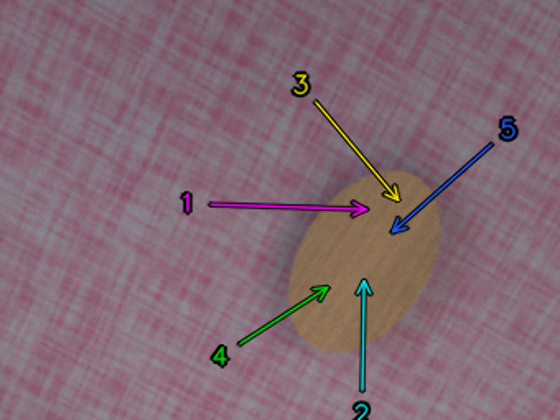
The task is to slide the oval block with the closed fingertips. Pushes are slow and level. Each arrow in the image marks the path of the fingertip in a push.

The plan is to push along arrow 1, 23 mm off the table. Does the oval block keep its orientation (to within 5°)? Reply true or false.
false
